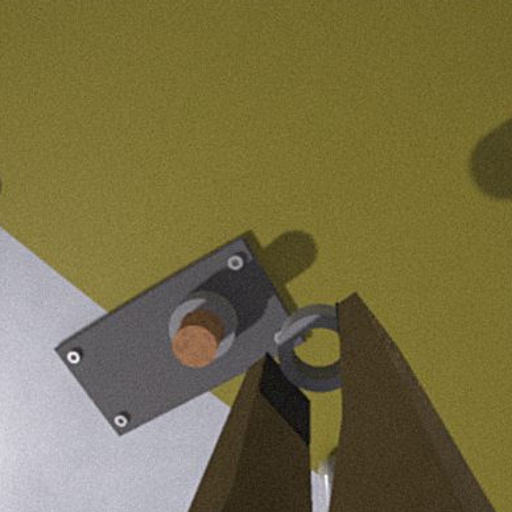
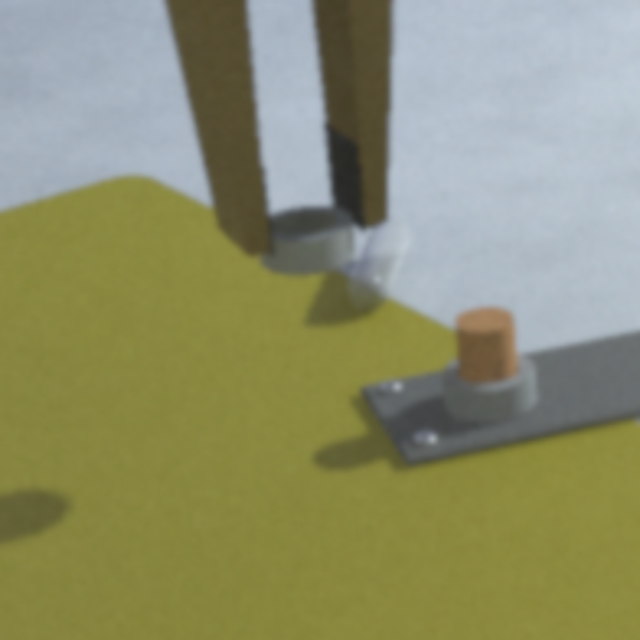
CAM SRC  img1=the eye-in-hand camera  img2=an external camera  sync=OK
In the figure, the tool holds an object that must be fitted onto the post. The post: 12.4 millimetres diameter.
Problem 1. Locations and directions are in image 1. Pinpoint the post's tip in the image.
x=194, y=346
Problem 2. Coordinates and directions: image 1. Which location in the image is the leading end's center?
x=319, y=341
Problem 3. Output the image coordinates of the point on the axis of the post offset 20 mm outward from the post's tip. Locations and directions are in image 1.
x=180, y=380
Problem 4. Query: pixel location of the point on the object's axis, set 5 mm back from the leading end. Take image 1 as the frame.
x=320, y=350
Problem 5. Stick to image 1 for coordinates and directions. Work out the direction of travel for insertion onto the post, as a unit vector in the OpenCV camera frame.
[0.03, -0.48, 0.88]
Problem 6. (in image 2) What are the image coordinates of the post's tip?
x=484, y=319
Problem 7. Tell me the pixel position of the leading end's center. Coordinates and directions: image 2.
x=308, y=257
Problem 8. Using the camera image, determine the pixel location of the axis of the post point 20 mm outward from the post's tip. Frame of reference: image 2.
x=477, y=229
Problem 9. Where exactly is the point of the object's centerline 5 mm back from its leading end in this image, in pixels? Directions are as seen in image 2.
x=305, y=234
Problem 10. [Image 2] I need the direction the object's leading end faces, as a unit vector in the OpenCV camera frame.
[0.04, 0.94, 0.35]
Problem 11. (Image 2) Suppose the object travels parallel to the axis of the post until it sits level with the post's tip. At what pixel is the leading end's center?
x=316, y=335
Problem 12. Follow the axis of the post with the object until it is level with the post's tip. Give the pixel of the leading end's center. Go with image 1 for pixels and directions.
x=319, y=315
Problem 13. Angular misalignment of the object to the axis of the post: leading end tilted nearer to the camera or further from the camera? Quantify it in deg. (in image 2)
0.0 deg
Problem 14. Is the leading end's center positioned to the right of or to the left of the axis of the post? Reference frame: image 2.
left
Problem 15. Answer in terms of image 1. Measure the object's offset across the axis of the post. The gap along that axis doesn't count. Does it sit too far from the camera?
No.
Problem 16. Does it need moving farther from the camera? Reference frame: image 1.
Yes.
